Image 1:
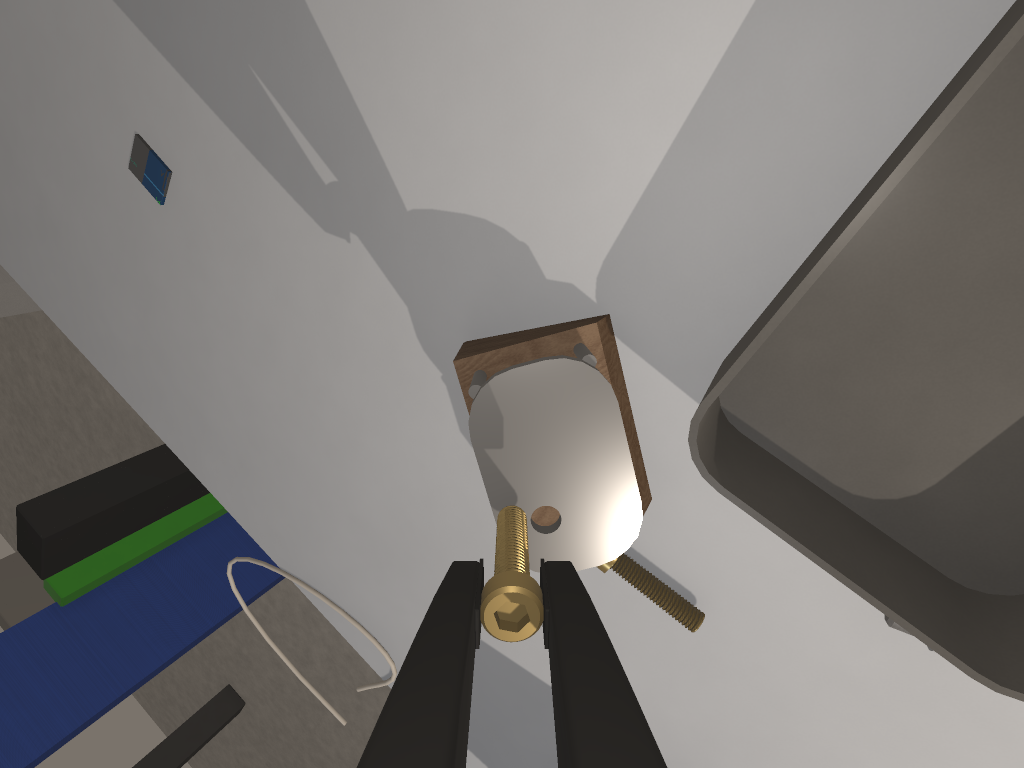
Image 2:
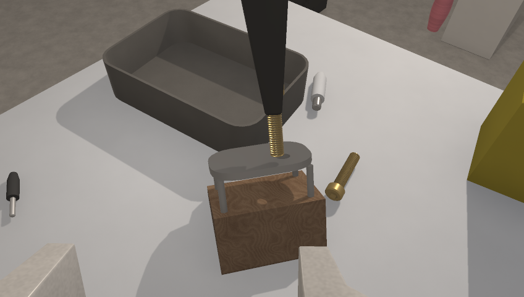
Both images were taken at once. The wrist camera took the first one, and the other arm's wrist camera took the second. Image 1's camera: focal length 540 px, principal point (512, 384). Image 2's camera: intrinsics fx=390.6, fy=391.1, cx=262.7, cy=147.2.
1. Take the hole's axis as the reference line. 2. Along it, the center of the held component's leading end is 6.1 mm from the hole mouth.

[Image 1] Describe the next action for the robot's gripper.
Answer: Move the held component 11.4 mm to the right and 4.5 mm further from the camera. Then push it straight in.
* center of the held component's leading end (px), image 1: (512, 518)
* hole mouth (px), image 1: (546, 519)
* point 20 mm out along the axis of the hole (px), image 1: (550, 550)
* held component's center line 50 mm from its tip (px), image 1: (512, 617)
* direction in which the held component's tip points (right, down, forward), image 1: [0.00, -0.23, 0.97]
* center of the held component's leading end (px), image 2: (277, 154)
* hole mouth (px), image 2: (283, 156)
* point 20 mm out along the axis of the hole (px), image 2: (281, 130)
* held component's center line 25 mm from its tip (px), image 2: (274, 120)
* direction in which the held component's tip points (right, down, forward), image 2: [0.08, 0.94, 0.34]
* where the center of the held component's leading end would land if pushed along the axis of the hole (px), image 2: (277, 162)
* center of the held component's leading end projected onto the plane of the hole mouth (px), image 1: (512, 510)
